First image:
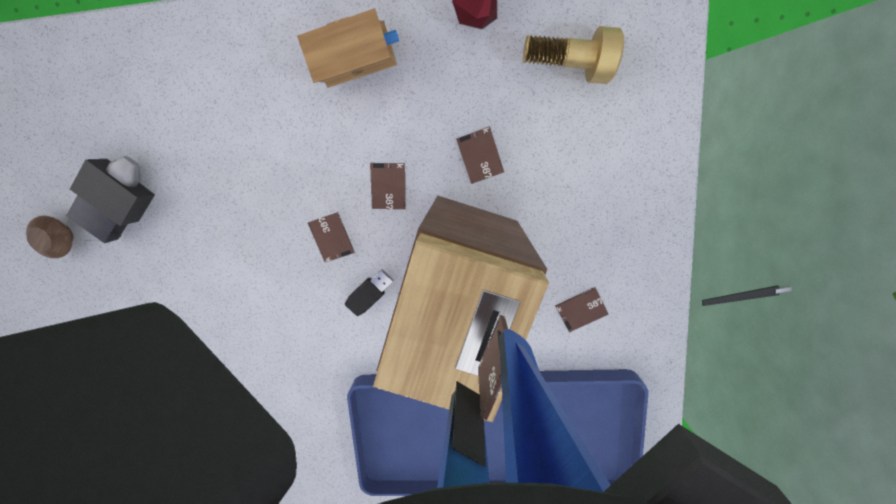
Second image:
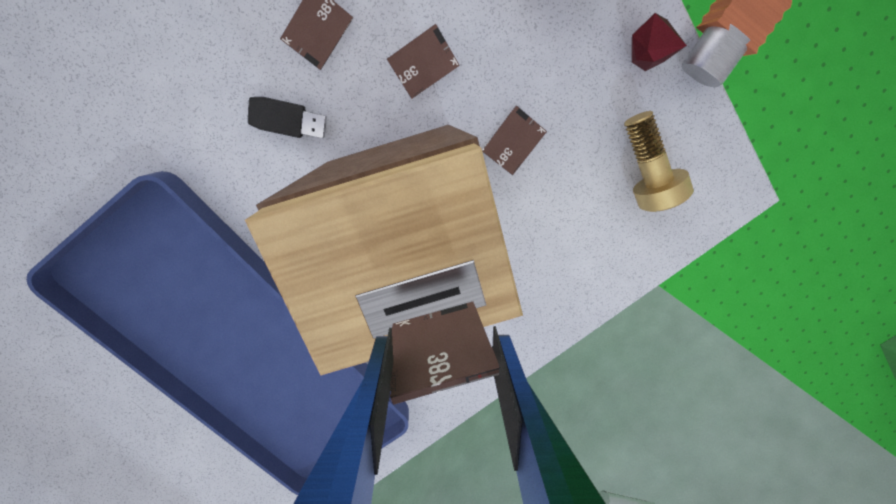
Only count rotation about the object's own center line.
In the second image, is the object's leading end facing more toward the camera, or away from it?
Away

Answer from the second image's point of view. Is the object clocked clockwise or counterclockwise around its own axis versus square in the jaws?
Counterclockwise

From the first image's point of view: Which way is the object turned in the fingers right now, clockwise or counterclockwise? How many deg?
14° counterclockwise

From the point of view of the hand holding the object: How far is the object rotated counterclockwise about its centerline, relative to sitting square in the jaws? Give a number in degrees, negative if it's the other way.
14
